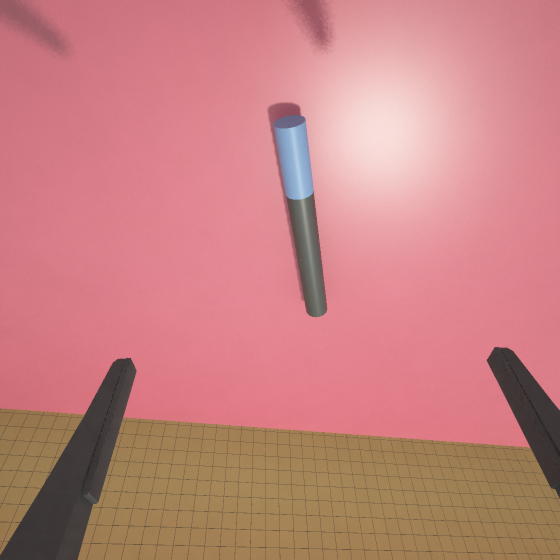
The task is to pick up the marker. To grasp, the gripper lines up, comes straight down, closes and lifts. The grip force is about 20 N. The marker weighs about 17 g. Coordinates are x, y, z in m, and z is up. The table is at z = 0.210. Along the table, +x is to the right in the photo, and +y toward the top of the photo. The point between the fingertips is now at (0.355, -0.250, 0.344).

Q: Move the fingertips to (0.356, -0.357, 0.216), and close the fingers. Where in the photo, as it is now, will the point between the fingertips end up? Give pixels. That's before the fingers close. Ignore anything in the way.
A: (290, 299)

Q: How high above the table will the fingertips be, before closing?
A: 0.006 m

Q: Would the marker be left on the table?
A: No.

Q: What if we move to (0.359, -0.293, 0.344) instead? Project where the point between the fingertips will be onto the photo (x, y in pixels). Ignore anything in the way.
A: (315, 426)

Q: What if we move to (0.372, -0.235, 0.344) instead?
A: (376, 324)
